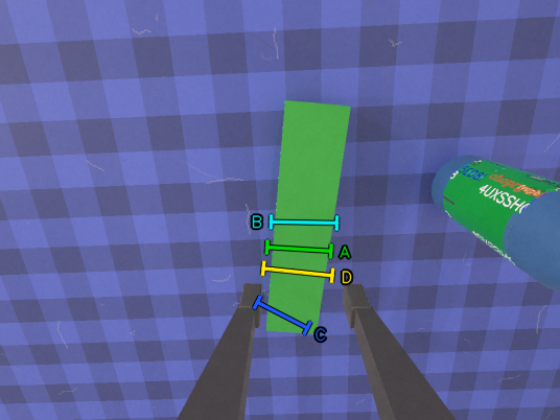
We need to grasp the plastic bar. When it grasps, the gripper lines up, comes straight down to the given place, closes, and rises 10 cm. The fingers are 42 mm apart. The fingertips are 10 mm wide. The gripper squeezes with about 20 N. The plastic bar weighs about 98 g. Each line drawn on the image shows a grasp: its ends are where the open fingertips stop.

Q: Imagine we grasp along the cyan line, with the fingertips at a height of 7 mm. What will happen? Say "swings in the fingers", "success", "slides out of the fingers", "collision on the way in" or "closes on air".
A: success
